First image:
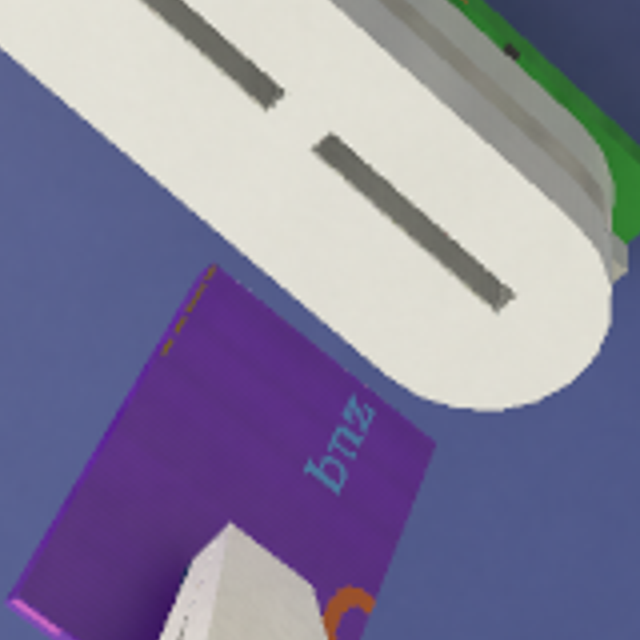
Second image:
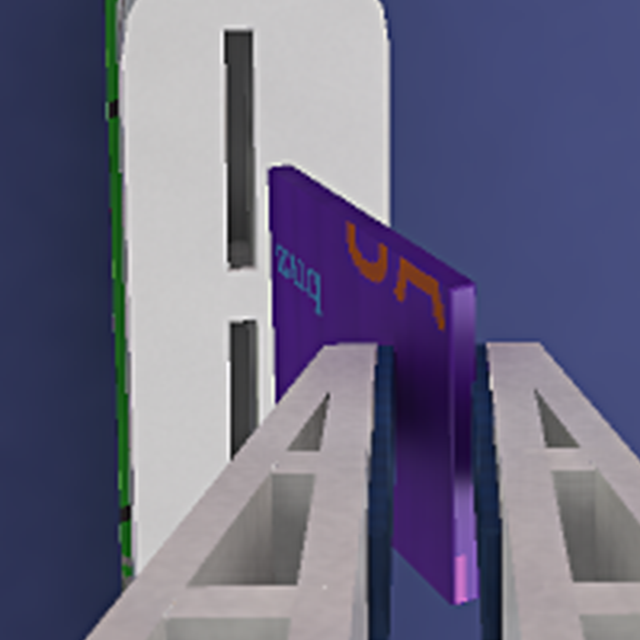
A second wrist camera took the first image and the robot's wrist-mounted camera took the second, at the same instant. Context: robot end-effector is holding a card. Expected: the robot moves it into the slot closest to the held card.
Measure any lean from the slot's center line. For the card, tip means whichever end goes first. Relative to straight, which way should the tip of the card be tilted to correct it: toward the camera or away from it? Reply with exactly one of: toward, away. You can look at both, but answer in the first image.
away
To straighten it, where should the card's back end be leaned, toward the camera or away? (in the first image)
It should be leaned toward the camera.
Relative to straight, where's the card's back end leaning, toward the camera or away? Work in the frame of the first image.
It's leaning away from the camera.
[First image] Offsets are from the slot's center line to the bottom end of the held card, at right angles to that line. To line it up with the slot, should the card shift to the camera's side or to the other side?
the other side
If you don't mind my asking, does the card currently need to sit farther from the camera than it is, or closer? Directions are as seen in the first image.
farther
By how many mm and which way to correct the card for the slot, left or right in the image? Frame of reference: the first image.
5.1 mm right
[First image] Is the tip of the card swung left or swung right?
It's swung right.
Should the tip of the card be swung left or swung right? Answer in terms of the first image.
It should be swung left.
